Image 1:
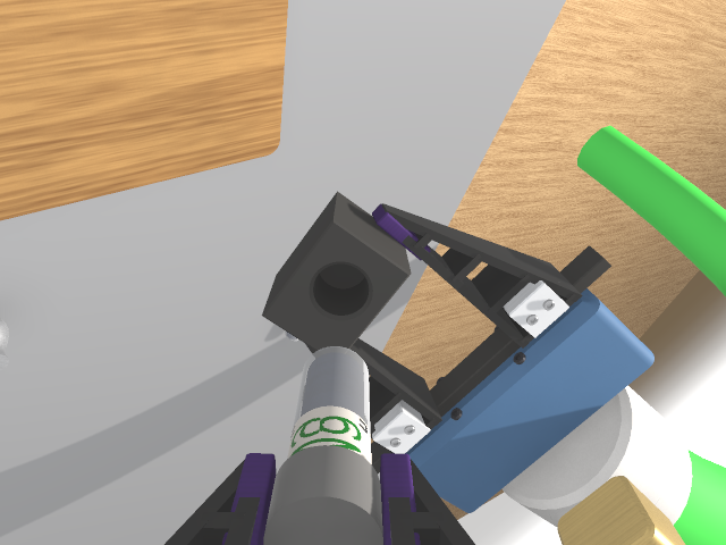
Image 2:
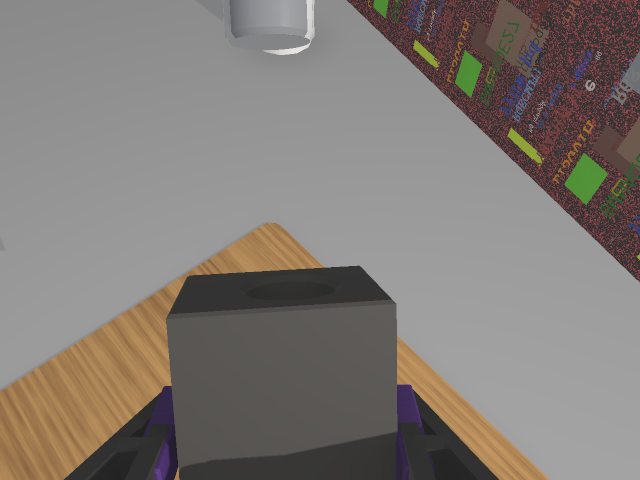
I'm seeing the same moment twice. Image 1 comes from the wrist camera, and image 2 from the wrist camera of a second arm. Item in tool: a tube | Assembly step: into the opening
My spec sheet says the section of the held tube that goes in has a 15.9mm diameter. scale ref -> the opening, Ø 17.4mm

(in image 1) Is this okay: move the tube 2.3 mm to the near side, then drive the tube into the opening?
Yes. It's already straight, so go ahead.
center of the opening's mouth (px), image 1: (340, 291)
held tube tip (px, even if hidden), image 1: (335, 373)
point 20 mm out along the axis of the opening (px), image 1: (338, 319)
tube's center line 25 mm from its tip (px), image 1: (331, 437)
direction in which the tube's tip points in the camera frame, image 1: [0.00, -0.36, 0.93]
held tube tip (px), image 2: (270, 42)
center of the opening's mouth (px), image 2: (290, 286)
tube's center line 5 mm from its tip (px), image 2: (268, 12)
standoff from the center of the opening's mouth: 45.1 mm
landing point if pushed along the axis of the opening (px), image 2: (281, 288)
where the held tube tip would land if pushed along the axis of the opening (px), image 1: (341, 298)
